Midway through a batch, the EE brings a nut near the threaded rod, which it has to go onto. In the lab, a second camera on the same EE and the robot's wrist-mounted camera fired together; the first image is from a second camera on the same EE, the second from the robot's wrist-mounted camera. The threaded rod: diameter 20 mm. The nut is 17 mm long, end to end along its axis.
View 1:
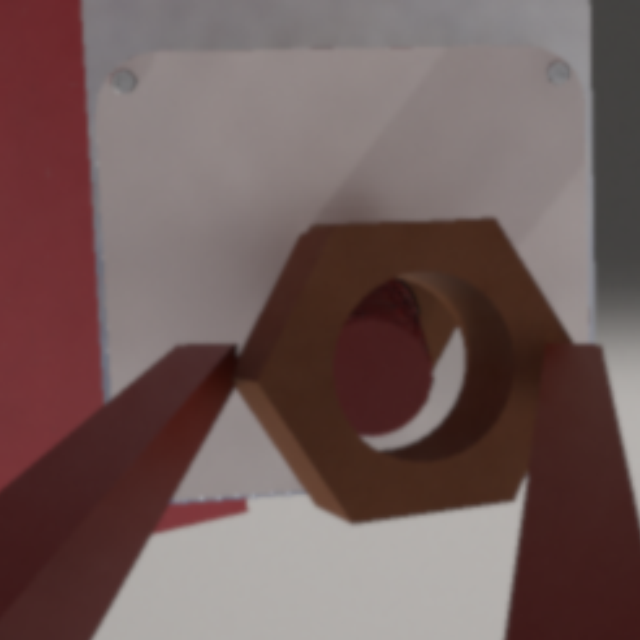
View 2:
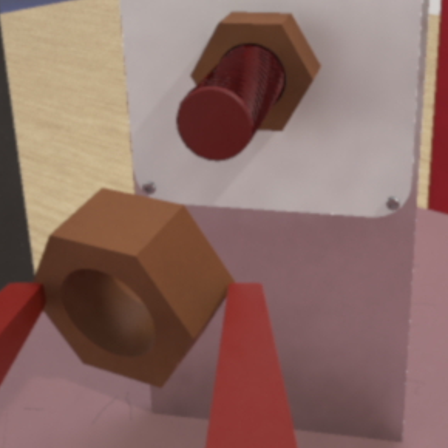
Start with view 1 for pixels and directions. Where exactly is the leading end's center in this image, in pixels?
(383, 362)
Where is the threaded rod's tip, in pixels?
(370, 378)
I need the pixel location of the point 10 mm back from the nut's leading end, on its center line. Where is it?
(407, 364)
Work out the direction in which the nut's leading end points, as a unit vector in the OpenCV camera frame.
[-0.43, 0.09, 0.90]
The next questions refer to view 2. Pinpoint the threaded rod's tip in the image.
(213, 125)
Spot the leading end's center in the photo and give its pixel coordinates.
(154, 261)
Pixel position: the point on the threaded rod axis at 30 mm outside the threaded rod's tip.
(178, 169)
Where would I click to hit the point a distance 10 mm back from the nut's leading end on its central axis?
(127, 291)
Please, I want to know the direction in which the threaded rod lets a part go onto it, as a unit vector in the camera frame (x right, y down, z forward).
[0.19, -0.38, 0.90]
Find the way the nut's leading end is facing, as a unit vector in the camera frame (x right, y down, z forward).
[0.43, -0.52, 0.74]
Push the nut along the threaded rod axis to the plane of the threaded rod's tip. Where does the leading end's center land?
(212, 175)
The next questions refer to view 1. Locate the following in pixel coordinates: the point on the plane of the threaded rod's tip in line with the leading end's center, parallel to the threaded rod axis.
(371, 292)
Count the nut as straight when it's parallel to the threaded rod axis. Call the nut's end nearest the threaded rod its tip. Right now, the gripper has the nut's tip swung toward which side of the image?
Left
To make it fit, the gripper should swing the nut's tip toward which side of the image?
Right
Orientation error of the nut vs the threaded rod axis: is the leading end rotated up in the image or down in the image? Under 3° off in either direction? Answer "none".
Down
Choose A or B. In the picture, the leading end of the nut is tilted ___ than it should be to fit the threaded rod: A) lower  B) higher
A
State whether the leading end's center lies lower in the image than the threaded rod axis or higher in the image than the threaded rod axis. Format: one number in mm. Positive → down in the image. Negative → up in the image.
-13.4
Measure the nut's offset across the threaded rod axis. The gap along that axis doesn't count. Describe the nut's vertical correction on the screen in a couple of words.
Move it down
